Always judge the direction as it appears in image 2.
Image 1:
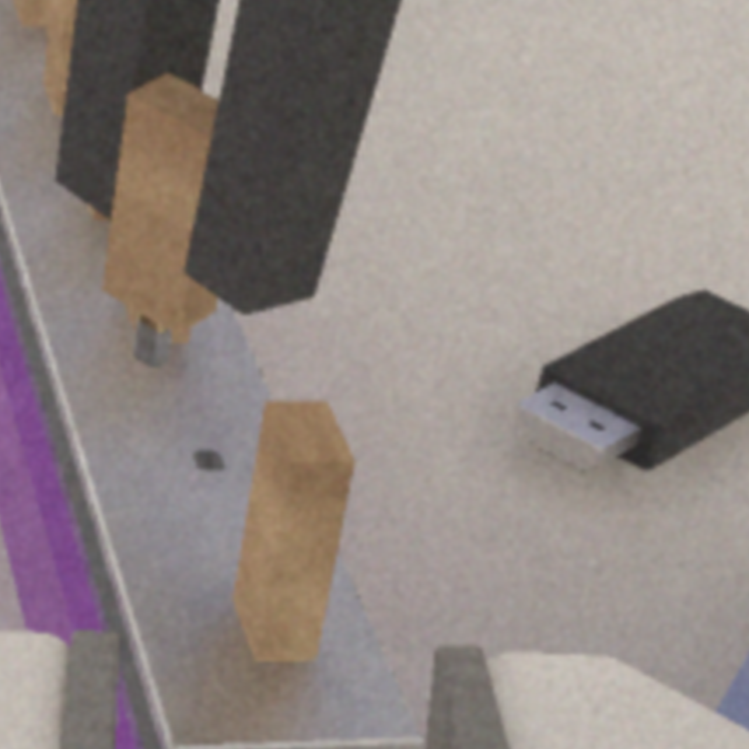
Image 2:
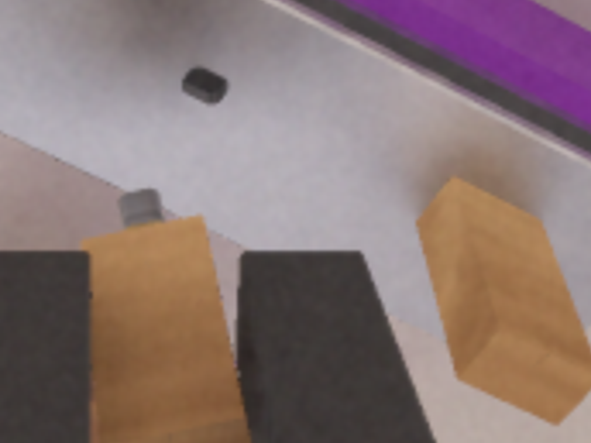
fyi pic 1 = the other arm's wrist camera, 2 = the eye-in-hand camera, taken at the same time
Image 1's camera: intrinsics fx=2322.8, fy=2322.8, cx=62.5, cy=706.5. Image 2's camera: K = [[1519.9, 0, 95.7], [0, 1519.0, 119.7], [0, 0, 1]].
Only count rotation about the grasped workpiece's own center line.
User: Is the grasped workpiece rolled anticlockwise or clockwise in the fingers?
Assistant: anticlockwise
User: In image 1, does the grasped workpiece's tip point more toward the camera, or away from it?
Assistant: away
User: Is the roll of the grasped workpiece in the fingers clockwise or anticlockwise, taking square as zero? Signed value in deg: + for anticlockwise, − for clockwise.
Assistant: +12.1
